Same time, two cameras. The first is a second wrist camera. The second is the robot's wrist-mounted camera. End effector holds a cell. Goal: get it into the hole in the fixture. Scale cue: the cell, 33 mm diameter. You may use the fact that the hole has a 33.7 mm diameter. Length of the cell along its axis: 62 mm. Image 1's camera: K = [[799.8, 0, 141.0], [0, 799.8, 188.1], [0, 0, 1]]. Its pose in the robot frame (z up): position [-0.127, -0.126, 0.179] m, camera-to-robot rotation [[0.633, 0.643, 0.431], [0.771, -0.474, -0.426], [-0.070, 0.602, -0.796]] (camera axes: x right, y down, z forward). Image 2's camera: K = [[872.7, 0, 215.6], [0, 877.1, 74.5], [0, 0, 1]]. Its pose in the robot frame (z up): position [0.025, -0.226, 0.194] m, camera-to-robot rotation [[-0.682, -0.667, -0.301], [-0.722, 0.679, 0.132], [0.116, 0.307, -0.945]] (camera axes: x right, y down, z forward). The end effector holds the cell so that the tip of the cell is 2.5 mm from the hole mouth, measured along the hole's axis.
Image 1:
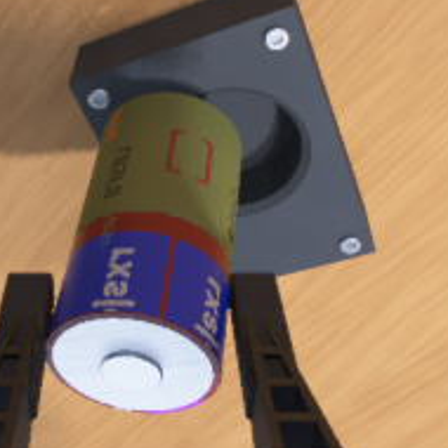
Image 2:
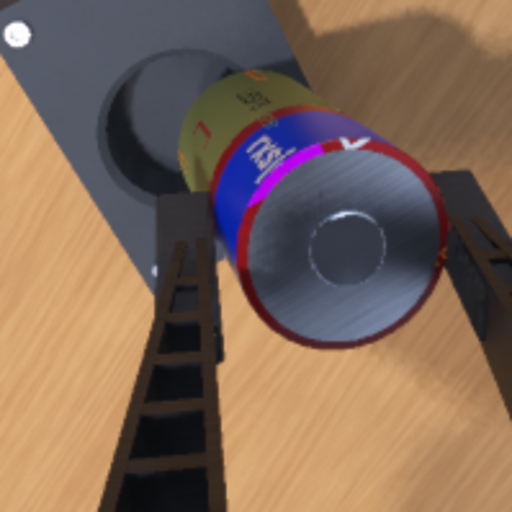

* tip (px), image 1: (171, 146)
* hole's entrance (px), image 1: (232, 156)
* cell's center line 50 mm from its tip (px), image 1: (140, 318)
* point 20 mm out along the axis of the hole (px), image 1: (233, 207)
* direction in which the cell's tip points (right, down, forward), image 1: [0.15, -0.70, 0.70]
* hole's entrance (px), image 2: (184, 132)
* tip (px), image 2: (254, 145)
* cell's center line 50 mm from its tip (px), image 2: (323, 222)
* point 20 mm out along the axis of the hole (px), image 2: (193, 170)
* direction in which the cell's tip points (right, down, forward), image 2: [-0.18, -0.17, 0.97]
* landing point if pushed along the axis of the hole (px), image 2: (252, 141)
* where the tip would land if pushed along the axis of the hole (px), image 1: (172, 141)

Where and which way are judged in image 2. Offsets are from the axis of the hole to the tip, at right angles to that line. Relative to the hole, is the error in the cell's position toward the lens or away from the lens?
Away from the lens

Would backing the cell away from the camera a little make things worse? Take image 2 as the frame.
Yes

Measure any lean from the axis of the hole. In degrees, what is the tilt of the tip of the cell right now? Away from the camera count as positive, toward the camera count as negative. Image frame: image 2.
+7°

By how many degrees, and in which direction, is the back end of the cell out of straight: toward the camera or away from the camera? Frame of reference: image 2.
7°, toward the camera

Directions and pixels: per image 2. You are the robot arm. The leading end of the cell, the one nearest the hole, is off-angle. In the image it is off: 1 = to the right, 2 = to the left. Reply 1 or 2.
2

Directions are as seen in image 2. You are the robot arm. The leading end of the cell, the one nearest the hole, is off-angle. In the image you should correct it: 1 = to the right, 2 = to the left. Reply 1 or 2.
1

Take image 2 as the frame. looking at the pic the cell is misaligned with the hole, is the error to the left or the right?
to the right

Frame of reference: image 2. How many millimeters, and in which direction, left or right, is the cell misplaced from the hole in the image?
13.4 mm, right

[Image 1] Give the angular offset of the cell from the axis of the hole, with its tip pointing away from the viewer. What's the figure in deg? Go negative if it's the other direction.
-8

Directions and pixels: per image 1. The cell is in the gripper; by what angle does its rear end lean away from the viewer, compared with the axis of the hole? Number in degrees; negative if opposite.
8

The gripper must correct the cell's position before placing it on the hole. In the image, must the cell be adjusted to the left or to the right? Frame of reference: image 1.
To the right

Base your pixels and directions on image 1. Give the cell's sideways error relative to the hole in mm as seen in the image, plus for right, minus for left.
-14.4 mm
